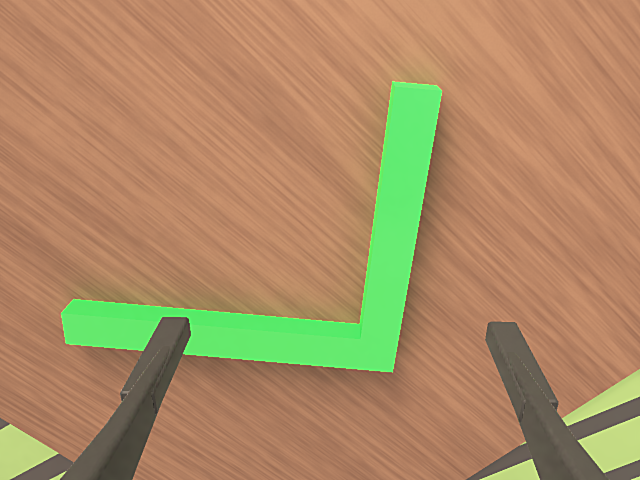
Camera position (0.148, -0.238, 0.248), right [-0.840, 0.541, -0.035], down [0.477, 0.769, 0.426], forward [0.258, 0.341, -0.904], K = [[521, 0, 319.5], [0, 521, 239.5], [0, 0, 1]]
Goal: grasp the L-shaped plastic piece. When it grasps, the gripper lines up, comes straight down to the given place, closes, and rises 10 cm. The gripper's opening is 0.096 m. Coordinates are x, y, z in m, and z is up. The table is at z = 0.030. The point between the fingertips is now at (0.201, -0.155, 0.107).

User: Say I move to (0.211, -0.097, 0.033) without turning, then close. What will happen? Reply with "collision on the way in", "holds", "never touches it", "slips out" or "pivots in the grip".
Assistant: collision on the way in
